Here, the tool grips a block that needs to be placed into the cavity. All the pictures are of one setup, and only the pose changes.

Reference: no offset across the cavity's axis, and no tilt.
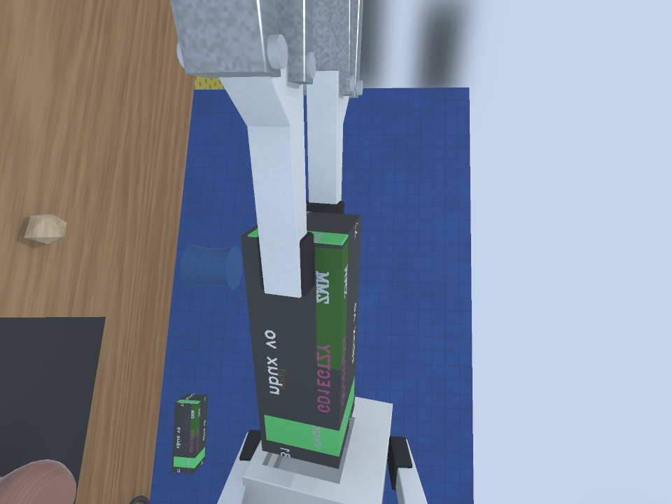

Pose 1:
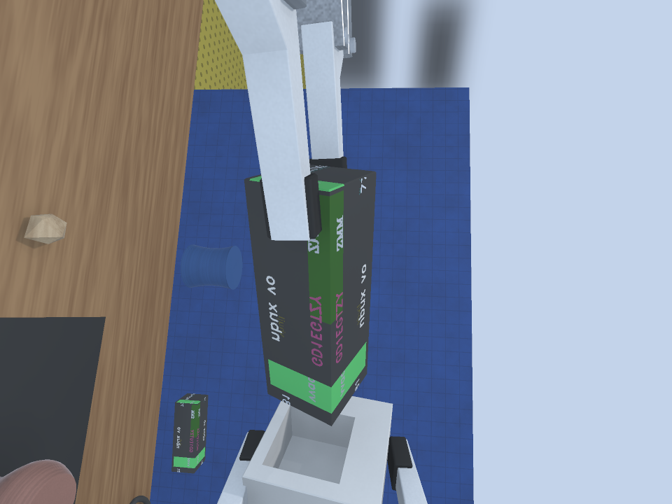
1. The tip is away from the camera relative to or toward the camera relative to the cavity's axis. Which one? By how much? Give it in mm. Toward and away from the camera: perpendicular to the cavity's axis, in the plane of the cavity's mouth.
away, 7.5 mm

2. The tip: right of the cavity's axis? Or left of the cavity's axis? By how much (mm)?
right, 3.1 mm

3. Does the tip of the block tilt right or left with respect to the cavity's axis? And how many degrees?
right, 1 degree

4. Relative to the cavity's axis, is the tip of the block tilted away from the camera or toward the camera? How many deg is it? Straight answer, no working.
away, 2 degrees

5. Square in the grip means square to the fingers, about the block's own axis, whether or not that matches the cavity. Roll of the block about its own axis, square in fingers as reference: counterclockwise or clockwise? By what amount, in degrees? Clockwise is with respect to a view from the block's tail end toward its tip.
clockwise, 18 degrees

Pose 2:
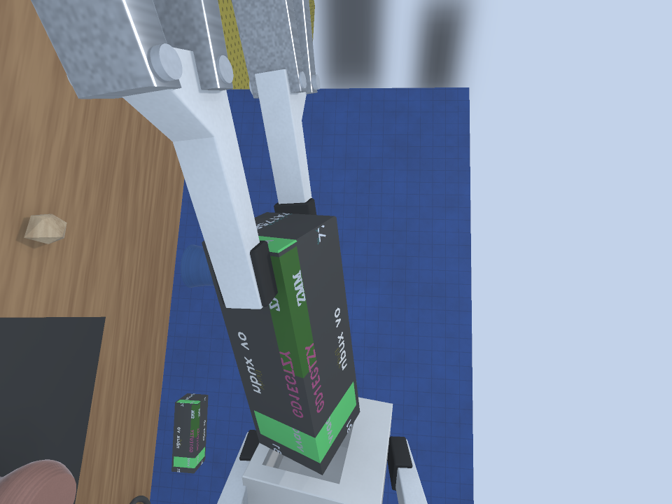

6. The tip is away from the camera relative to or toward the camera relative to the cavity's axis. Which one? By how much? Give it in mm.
0.0 mm

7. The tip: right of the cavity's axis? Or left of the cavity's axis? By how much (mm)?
left, 0.1 mm

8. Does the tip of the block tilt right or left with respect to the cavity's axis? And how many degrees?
right, 7 degrees

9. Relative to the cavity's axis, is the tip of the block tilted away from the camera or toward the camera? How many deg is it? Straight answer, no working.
0 degrees

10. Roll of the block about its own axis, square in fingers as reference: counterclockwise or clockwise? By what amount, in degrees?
clockwise, 16 degrees

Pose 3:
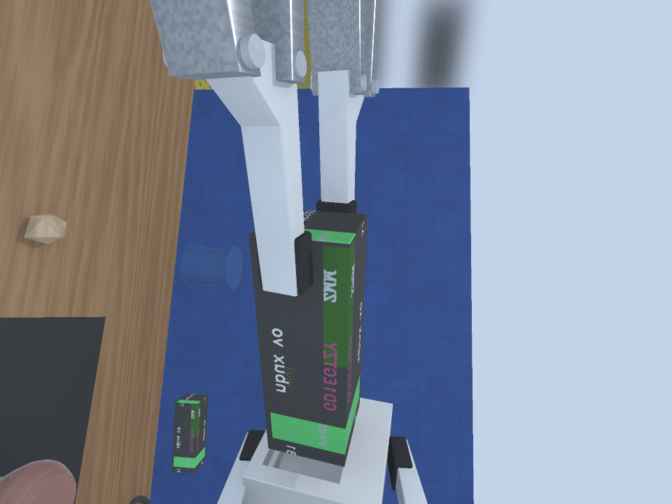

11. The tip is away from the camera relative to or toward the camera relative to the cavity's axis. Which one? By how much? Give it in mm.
away, 0.6 mm

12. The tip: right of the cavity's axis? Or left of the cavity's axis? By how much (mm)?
right, 2.1 mm

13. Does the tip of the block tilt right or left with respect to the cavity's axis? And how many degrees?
0 degrees

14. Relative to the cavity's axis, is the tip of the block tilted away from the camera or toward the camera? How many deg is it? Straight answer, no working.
0 degrees

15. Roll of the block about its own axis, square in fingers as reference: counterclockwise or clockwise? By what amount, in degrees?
counterclockwise, 7 degrees

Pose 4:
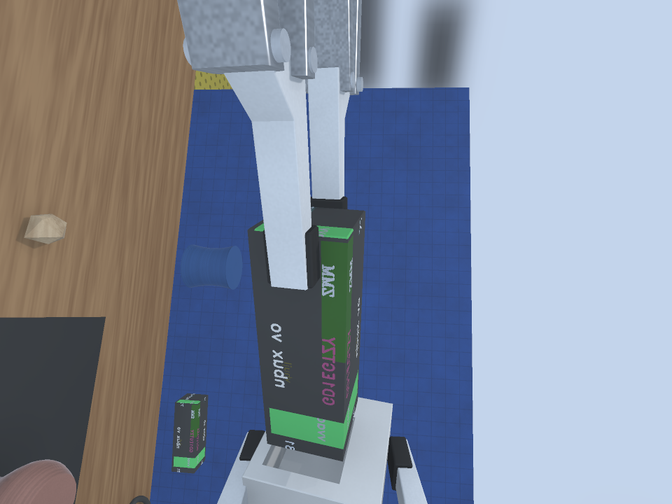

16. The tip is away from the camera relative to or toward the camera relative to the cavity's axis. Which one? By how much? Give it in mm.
away, 1.8 mm

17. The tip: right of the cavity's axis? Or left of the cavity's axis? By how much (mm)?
right, 1.5 mm

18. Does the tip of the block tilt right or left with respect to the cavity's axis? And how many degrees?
0 degrees

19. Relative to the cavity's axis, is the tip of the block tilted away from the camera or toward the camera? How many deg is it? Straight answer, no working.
0 degrees

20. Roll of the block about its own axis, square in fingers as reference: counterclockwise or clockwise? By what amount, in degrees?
0 degrees
